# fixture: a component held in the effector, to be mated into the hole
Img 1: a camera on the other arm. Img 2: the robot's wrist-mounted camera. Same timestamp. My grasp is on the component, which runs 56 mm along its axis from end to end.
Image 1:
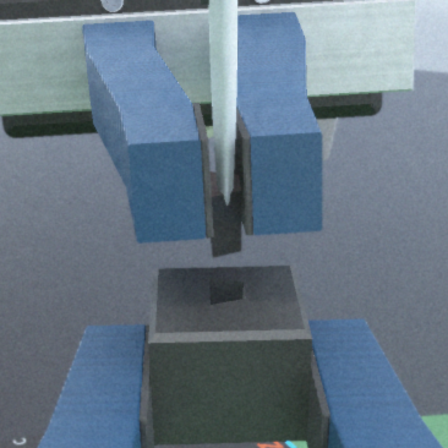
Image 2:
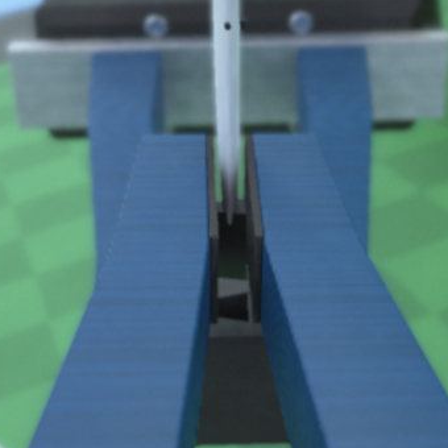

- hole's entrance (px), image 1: x=227, y=290
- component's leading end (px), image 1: x=225, y=243
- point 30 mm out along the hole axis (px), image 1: x=226, y=51
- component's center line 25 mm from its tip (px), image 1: x=223, y=48
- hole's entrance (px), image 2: x=231, y=307
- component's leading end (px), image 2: x=231, y=271
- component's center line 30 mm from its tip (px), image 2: x=226, y=29
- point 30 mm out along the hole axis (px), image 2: x=224, y=84
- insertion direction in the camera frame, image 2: [0.02, 0.90, 0.43]
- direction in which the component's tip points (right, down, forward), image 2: [0.01, 0.95, 0.30]
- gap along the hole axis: 6 mm
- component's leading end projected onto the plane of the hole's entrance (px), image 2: x=232, y=312
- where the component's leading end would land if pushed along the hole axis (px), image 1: x=225, y=285

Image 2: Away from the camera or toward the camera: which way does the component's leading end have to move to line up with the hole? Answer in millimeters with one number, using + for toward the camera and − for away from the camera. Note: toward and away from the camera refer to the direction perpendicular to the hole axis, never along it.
-1

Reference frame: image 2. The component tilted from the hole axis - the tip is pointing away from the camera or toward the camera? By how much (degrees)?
toward, 7.6°

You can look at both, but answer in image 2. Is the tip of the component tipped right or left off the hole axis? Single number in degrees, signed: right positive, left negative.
-0.6
